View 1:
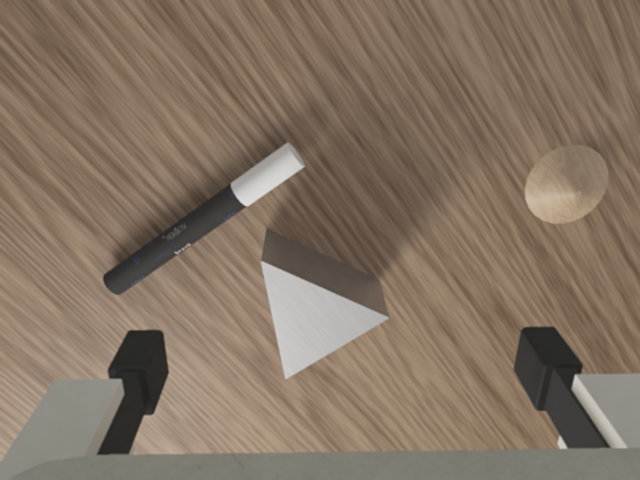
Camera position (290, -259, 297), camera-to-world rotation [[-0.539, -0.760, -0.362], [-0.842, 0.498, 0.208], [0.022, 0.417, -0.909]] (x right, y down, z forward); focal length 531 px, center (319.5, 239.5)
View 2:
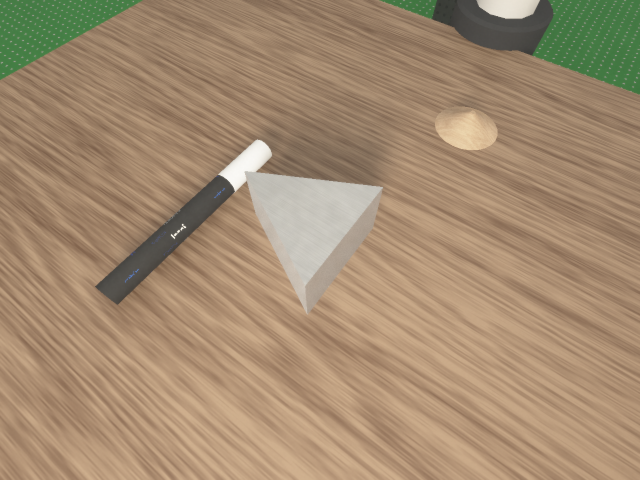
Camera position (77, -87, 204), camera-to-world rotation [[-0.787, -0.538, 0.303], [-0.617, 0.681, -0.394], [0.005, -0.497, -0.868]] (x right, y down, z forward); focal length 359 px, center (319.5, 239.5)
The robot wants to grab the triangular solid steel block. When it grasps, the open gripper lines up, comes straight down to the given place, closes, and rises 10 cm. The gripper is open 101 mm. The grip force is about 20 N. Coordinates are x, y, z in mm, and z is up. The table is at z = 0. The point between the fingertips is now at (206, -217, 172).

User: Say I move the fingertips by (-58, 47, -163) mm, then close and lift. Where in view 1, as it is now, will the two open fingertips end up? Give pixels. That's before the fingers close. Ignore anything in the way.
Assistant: (230, 291) and (392, 290)

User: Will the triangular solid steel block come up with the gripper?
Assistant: Yes
